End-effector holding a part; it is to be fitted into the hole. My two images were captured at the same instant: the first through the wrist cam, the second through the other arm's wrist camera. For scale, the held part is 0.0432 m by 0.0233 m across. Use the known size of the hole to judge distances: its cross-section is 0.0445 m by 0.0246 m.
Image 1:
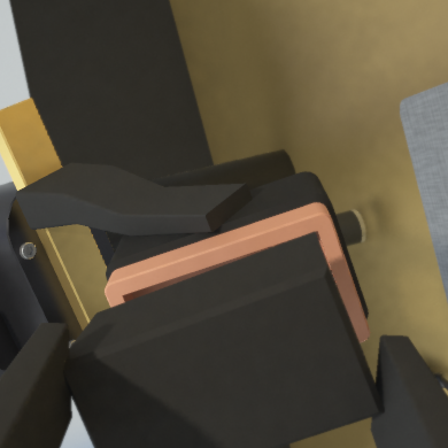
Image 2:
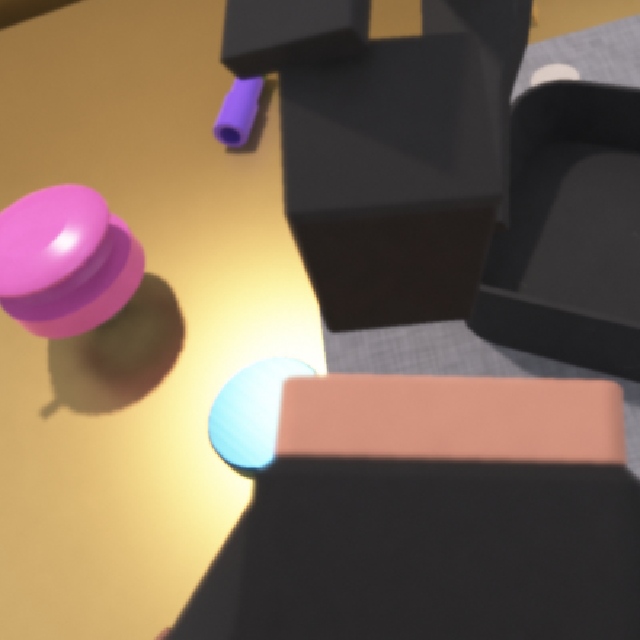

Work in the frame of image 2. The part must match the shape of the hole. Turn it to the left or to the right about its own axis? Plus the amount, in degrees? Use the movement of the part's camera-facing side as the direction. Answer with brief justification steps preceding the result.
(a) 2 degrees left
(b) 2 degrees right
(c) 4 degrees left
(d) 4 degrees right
Across its leading end, its midline runs from (317, 289) to (478, 273)
Matched to the hole, that would run from (318, 290) to (479, 272)
So it's rolled about 2° to the right
=> a
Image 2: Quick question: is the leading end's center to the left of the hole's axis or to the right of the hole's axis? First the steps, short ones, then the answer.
Leading end at (398, 281), hole at (449, 424)
Gap along the axis ≈ 18.4 mm
Pushed straight in, it lands at (391, 423)
Its miss has a component of 57.9 px to the left
Scale that way ≈ 8.19 px/mm
Offset = 57.9 / 8.19 = 7.1 mm
=> left
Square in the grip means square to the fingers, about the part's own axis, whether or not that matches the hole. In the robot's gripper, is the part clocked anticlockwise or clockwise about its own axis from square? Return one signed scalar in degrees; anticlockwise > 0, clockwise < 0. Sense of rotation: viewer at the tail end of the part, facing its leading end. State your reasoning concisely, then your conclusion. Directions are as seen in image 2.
Across its leading end, its midline runs from (317, 289) to (478, 273)
Square in the fingers, that would run from (327, 299) to (474, 262)
So it's rolled about 24° anticlockwise
=> 24
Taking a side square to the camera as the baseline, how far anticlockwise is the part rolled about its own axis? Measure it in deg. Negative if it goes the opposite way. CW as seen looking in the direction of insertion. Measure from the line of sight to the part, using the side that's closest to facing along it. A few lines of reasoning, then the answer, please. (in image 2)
Across its leading end, its midline runs from (317, 289) to (478, 273)
Square to the camera, that would run from (317, 290) to (478, 273)
So it's rolled about 1° anticlockwise
=> 1
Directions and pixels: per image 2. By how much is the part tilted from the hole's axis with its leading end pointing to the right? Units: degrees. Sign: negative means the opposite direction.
8
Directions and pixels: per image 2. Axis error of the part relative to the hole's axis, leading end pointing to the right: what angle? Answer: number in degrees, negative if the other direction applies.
8
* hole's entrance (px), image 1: (237, 313)
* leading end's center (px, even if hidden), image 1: (227, 328)
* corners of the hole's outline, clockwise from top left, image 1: (121, 295), (317, 230), (352, 330), (163, 389)
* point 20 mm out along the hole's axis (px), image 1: (238, 366)
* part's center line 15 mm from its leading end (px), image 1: (221, 365)
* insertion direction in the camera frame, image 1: [0.04, -0.24, 0.97]
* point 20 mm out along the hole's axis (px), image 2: (452, 270)
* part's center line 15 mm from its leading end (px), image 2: (388, 181)
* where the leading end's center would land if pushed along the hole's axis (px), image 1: (228, 284)
